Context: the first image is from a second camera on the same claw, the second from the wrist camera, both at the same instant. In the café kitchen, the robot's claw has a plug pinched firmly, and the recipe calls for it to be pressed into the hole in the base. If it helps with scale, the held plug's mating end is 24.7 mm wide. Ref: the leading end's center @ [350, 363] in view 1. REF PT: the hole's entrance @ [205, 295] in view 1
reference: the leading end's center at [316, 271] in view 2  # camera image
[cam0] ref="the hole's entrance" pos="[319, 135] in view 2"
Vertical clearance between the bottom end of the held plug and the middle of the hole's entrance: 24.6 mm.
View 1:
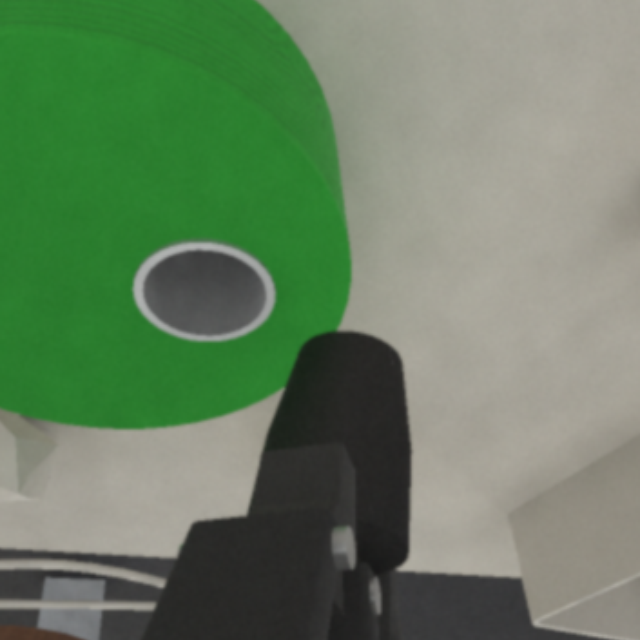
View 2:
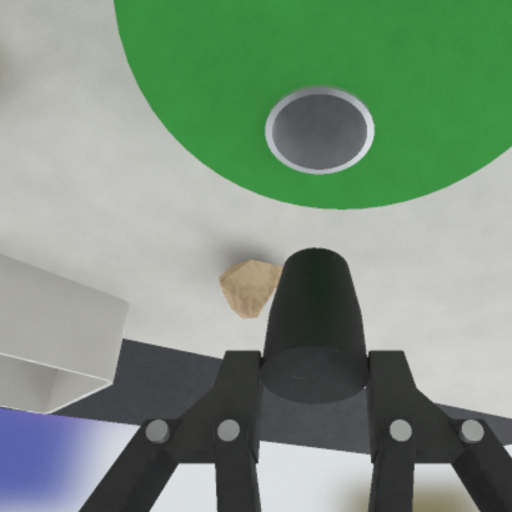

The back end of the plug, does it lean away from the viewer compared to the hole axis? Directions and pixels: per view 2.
no

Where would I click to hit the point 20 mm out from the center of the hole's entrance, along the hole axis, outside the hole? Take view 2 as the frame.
[320, 193]

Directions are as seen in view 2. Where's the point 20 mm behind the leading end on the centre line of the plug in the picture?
[315, 326]

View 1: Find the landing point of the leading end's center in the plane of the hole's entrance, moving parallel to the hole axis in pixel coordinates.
[339, 267]

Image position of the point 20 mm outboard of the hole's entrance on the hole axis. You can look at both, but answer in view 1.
[202, 372]

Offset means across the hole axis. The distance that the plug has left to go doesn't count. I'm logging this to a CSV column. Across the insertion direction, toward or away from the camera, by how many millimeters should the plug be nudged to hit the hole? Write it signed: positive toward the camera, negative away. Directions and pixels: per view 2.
28.1

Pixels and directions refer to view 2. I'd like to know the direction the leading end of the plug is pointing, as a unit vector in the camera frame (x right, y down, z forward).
[0.01, -0.75, 0.66]

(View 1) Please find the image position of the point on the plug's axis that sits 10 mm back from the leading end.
[343, 410]

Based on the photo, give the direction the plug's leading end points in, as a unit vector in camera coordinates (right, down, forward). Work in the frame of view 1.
[0.12, -0.85, 0.52]

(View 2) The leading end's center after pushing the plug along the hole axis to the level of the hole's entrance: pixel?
[315, 205]

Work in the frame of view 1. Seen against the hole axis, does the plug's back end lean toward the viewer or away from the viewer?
away
